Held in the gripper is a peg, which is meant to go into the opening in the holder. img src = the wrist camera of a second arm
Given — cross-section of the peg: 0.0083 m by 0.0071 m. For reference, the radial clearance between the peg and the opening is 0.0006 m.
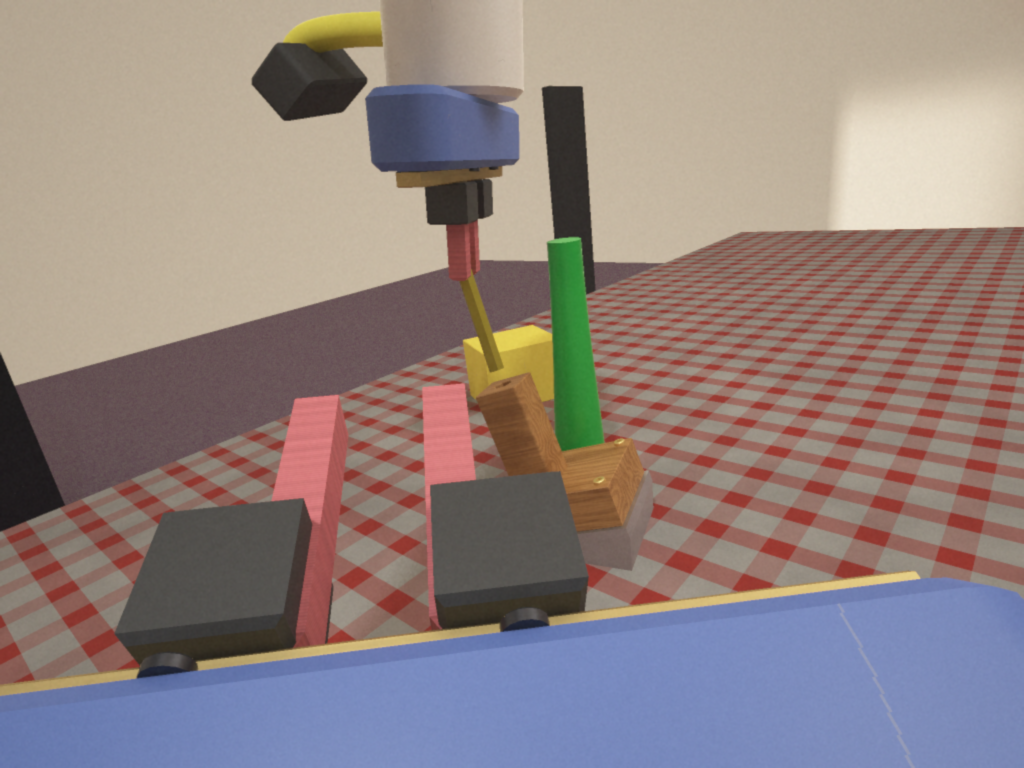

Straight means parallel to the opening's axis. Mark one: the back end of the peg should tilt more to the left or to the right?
left
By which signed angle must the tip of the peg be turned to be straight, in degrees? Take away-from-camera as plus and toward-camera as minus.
+7°
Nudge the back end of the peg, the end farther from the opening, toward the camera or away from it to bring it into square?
Toward the camera
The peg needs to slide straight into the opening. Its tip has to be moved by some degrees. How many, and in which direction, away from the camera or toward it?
7 degrees, away from the camera.
